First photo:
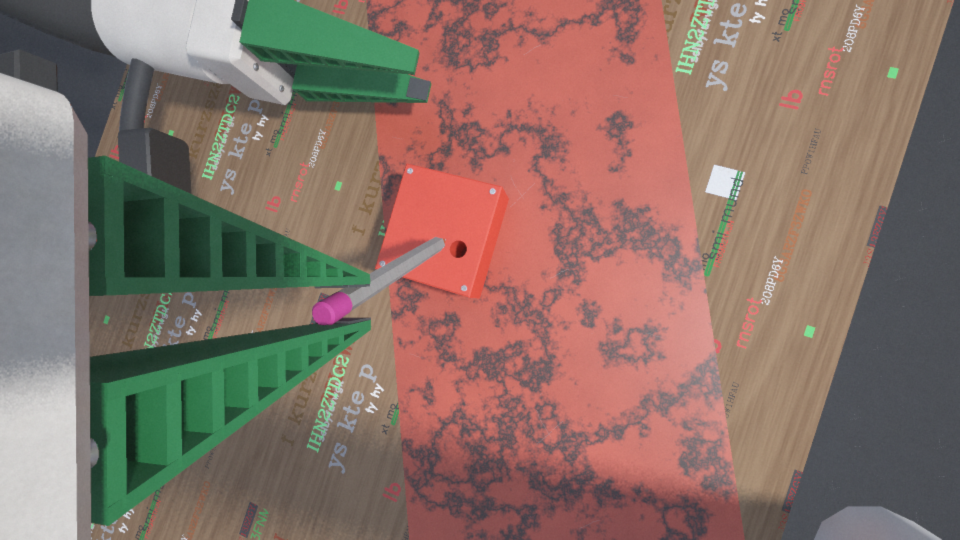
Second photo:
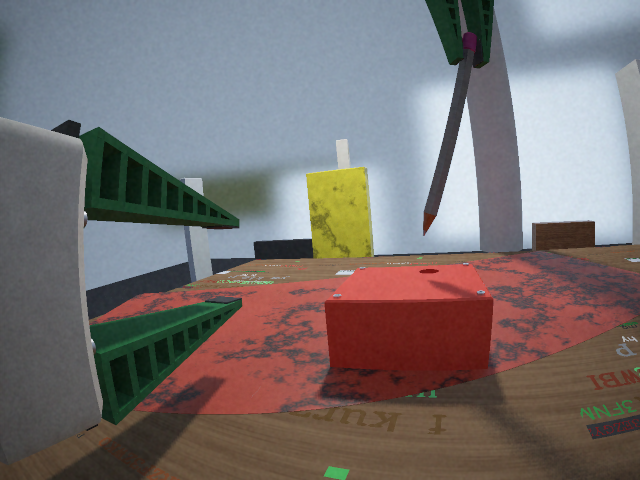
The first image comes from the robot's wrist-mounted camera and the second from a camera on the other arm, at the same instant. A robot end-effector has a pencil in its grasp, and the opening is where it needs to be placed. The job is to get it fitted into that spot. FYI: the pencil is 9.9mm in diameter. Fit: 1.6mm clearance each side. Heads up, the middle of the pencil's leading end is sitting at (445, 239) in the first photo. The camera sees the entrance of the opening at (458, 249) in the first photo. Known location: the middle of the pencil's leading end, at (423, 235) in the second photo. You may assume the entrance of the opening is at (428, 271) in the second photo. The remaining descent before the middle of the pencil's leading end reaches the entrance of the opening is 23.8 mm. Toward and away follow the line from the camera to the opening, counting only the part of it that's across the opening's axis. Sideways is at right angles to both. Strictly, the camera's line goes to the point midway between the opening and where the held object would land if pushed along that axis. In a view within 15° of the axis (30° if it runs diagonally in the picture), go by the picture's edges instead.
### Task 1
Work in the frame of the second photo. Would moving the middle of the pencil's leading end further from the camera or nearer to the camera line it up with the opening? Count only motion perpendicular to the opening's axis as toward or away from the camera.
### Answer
Further
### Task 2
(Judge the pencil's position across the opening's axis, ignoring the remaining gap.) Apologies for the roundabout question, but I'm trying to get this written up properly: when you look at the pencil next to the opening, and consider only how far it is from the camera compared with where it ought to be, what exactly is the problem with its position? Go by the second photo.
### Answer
It's too close to the camera
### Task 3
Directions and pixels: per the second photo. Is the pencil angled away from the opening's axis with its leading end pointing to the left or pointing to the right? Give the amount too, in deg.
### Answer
20 degrees left
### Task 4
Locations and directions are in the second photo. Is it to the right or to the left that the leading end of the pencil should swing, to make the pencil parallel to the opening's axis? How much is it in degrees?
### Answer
20 degrees right
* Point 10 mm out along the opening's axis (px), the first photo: (454, 247)
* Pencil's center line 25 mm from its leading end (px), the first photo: (432, 247)
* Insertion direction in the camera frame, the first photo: [0.20, 0.08, 0.98]
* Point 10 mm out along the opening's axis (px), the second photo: (428, 256)
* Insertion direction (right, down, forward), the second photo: [0.09, 0.99, 0.11]
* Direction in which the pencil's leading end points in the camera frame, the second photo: [-0.25, 0.95, 0.19]
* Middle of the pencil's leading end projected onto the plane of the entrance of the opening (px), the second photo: (424, 272)
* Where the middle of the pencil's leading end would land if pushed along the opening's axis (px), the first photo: (454, 244)
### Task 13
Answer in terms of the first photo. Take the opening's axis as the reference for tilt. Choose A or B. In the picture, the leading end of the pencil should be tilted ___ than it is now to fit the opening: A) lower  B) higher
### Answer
A
